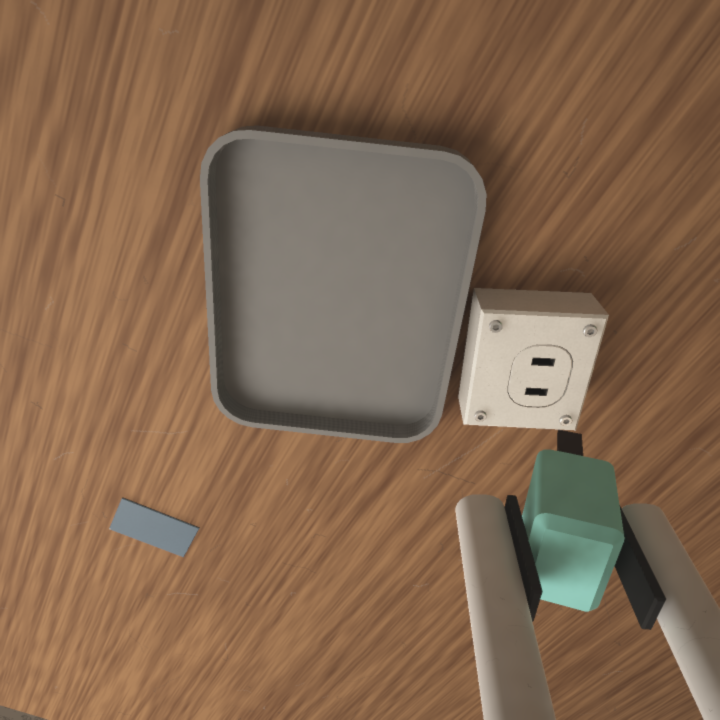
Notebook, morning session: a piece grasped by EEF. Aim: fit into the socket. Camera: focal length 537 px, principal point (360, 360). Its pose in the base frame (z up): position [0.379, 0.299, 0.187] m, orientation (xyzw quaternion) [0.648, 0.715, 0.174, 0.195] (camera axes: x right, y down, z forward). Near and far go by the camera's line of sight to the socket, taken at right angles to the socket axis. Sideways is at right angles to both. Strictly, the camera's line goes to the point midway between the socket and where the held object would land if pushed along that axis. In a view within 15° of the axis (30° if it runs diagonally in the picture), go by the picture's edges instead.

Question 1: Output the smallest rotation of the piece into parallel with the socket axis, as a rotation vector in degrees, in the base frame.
[-14, 0, 0]
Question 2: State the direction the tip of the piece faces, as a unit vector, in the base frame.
[-0.01, 0.25, -0.97]
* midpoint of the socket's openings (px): (539, 377)
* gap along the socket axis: 45 mm
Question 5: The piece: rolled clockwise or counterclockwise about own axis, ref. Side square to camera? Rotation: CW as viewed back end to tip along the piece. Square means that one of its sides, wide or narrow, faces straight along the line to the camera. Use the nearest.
clockwise
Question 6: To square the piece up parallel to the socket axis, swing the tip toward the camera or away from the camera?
toward
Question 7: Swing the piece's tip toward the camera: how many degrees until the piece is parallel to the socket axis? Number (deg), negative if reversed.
+8
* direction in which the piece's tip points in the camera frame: [0.30, -0.47, 0.83]
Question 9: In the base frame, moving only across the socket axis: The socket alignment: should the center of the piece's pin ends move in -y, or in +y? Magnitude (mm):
+y, 4 mm
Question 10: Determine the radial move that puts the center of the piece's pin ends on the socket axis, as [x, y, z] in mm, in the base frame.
[2.8, 4.4, 0.0]
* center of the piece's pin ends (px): (564, 450)
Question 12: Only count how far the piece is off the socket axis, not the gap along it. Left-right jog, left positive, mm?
-2 mm
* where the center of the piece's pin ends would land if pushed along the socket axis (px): (529, 369)
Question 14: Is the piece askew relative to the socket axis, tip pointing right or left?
right
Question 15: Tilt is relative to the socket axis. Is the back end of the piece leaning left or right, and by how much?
Left, 12°
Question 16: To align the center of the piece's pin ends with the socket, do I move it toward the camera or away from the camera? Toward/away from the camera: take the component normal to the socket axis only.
away
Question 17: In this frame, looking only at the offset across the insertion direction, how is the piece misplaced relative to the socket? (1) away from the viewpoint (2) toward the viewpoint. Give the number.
2
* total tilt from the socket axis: 14°
